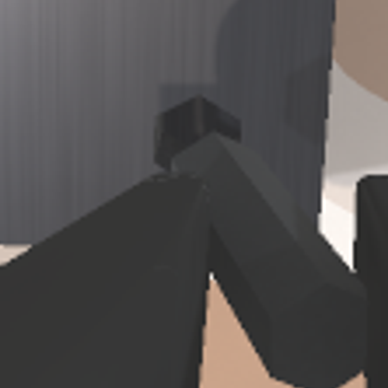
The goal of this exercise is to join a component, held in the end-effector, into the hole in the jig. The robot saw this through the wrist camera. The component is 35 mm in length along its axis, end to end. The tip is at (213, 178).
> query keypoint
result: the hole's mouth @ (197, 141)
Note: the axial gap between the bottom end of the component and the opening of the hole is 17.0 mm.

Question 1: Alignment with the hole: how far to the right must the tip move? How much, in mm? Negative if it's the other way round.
-2.2

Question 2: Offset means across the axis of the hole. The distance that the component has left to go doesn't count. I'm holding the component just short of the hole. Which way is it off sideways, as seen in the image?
Right.

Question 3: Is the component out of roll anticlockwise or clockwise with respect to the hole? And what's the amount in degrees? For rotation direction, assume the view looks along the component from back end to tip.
anticlockwise, 2.9°

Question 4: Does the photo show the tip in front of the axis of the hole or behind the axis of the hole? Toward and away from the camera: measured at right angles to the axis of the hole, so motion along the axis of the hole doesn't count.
in front

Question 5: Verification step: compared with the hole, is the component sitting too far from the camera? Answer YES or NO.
NO

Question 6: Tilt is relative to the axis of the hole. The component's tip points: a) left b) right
a

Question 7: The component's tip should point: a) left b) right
b

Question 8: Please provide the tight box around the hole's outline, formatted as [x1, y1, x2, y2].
[153, 97, 241, 185]

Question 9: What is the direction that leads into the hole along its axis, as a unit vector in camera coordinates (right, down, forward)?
[-0.04, -0.36, 0.93]

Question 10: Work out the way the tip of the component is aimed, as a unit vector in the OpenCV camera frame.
[-0.32, -0.35, 0.88]

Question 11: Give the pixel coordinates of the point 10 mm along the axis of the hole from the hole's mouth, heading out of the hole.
(191, 173)

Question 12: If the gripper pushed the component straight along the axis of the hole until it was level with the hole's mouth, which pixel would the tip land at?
(221, 123)
